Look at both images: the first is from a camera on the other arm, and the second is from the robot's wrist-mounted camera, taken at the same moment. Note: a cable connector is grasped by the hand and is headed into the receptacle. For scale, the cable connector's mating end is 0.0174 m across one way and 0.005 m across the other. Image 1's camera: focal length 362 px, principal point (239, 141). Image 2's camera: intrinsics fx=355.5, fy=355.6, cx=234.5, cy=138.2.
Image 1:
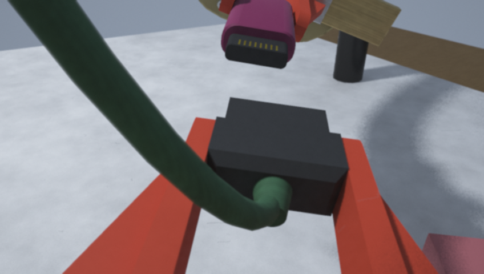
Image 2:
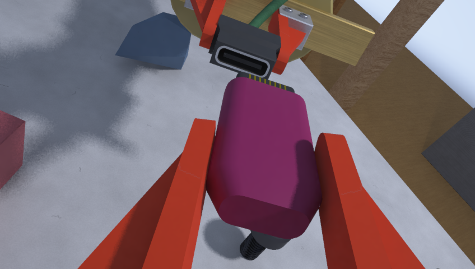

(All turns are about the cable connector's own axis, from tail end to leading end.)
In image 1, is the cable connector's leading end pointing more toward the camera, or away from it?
Toward

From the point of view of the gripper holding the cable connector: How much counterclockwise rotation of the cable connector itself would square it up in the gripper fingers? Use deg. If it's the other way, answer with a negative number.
12

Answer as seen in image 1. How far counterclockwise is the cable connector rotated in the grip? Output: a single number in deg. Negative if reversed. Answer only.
12
